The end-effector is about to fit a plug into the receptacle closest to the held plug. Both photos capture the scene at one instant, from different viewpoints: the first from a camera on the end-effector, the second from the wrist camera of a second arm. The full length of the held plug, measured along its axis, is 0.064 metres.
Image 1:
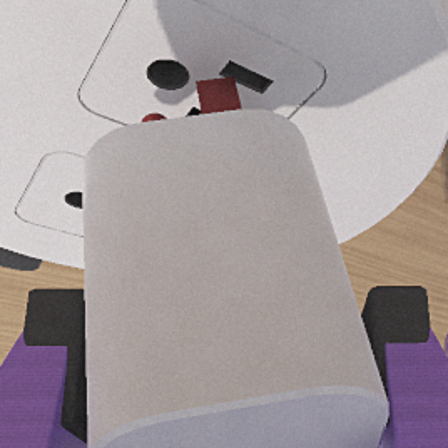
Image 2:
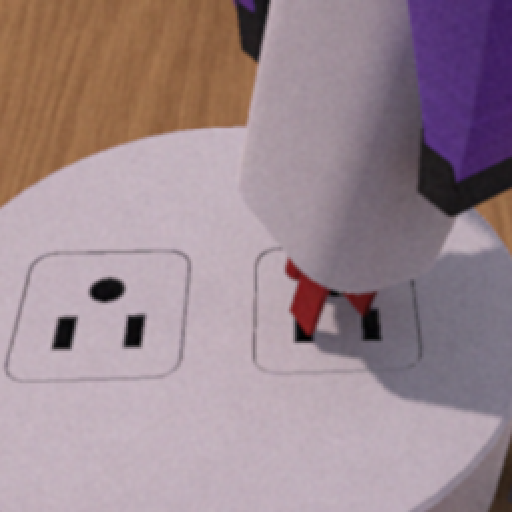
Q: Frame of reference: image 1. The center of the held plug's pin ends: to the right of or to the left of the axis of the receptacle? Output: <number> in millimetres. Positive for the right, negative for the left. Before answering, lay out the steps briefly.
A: Tip at x=189, y=118, receptacle at x=200, y=88
Gap along the axis ≈ 3.0 mm
Pushed straight in, it lands at x=189, y=104
Its miss has a component of 10.4 px to the left
Scale that way ≈ 5.96 px/mm
Offset = 10.4 / 5.96 = 1.7 mm
=> -1.7
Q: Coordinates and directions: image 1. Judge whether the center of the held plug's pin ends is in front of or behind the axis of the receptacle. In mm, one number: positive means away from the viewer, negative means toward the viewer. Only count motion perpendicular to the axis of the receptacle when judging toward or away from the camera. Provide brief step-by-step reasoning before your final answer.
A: Image 1: tip at x=189, y=118, receptacle at x=200, y=88
Image 2: tip at x=313, y=295, receptacle at x=336, y=305
Let g be the gap along the axis, d the offset away from image 1's camera, and s the offset to the right in image 1
s ≈ -1.7 mm
In image 1 it looks 4.8 mm out along the axis: 0.75 g + 0.66 d + 0.01 s = 4.8
In image 2 it looks 2.0 mm out along the axis: 0.71 g - 0.32 d - 0.63 s = 2.0
Solving: g = 3.0 mm, d = 3.8 mm
=> 3.8
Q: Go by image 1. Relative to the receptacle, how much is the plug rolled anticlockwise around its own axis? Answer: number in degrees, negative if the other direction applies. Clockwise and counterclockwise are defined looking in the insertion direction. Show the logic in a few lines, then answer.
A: Across its tip, its midline runs from x=141, y=124 to x=236, y=112
Matched to the receptacle, that would run from x=144, y=100 to x=230, y=135
So it's rolled about 34° anticlockwise
=> 34
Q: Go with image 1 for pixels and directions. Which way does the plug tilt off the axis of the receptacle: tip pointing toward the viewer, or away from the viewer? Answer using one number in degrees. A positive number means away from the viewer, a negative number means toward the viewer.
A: 15
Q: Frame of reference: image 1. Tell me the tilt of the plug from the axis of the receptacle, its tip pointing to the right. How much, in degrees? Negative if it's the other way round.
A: -7
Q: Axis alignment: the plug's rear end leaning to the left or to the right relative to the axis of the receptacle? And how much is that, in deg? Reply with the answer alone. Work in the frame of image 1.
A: right, 7 degrees
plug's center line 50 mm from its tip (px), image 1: x=230, y=364
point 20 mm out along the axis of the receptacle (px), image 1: x=198, y=192
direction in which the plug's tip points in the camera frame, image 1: [-0.18, -0.82, 0.54]
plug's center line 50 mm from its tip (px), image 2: x=398, y=38
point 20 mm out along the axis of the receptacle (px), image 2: x=333, y=221
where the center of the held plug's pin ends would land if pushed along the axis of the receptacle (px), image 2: x=314, y=306
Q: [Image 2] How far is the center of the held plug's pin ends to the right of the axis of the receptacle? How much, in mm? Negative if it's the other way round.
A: -4.3
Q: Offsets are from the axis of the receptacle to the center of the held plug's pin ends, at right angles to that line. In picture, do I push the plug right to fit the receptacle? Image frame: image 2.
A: Yes
